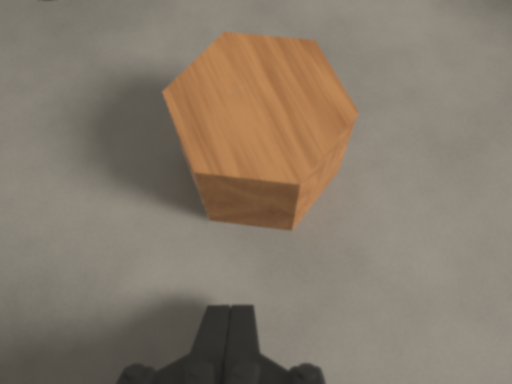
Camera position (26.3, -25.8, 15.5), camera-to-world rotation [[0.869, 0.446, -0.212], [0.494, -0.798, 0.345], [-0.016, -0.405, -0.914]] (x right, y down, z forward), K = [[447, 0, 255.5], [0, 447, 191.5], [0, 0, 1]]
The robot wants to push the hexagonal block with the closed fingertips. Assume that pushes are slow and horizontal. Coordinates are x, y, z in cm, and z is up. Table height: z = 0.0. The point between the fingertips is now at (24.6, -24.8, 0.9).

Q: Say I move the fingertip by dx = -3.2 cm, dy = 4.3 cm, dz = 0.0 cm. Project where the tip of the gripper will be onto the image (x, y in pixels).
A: (216, 176)

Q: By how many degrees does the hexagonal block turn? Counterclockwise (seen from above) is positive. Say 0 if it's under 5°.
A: -17

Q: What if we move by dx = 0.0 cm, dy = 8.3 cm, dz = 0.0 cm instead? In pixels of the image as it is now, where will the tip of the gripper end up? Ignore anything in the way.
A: (344, 129)

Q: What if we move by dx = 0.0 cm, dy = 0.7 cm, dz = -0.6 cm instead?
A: (243, 310)
